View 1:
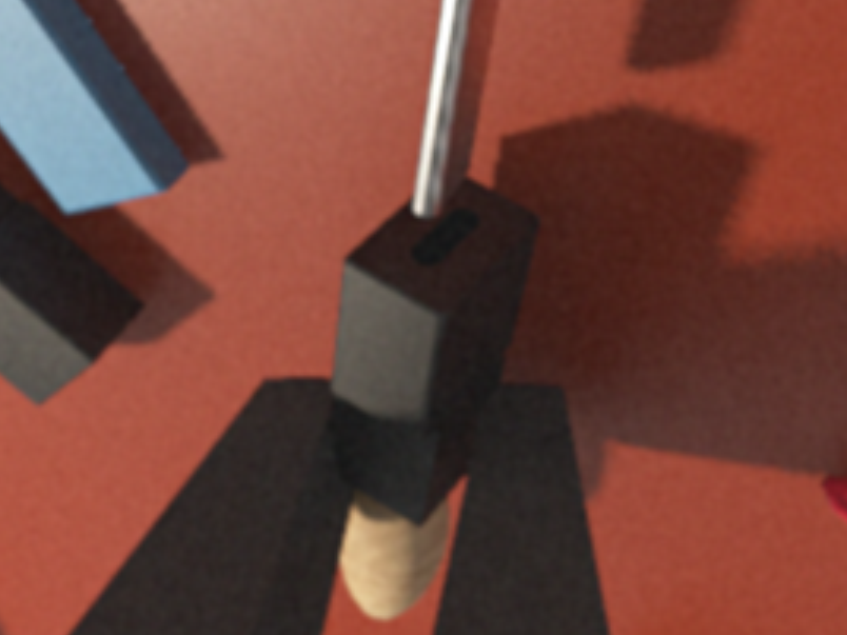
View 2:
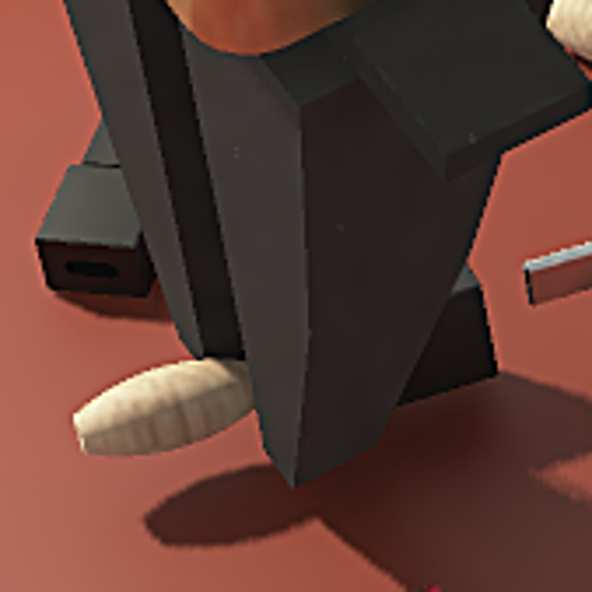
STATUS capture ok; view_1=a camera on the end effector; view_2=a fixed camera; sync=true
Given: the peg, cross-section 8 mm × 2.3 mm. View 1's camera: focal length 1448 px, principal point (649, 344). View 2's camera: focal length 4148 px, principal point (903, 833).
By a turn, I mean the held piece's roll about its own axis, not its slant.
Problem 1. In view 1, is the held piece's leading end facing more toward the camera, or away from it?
Toward
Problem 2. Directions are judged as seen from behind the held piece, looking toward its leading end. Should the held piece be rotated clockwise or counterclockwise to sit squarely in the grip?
Clockwise
